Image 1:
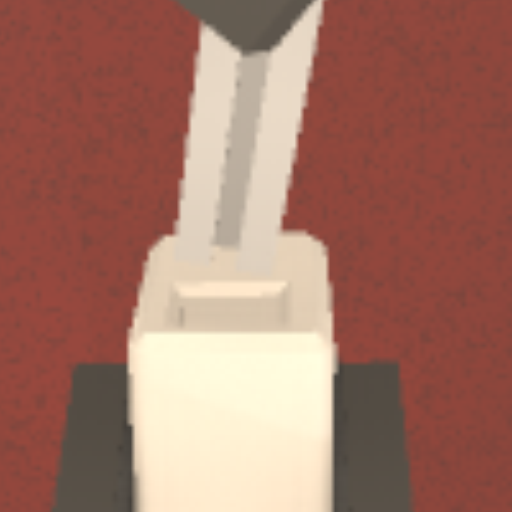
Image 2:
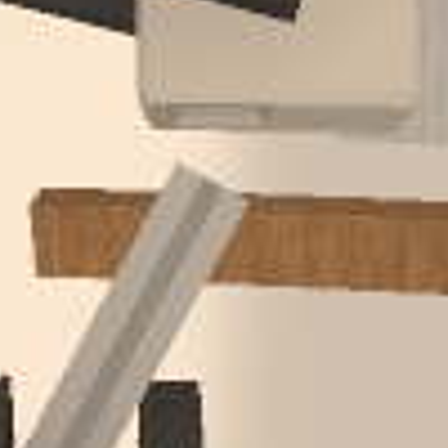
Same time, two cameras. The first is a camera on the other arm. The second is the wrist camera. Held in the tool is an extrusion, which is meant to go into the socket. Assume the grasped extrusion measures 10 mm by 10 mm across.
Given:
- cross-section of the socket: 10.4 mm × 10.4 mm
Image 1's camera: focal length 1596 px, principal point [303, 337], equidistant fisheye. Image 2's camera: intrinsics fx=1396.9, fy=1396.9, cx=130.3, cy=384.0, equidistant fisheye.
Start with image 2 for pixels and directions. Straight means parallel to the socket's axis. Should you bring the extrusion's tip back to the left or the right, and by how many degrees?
The left, 28.0°
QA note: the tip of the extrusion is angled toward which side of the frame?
Right
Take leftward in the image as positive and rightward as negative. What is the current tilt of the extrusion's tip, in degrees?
-28.0°
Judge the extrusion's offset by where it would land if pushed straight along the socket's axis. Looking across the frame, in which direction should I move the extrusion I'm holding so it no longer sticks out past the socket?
To the right.
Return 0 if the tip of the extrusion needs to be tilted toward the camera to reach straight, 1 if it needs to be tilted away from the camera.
1
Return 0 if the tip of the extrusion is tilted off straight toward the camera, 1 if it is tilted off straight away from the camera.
0
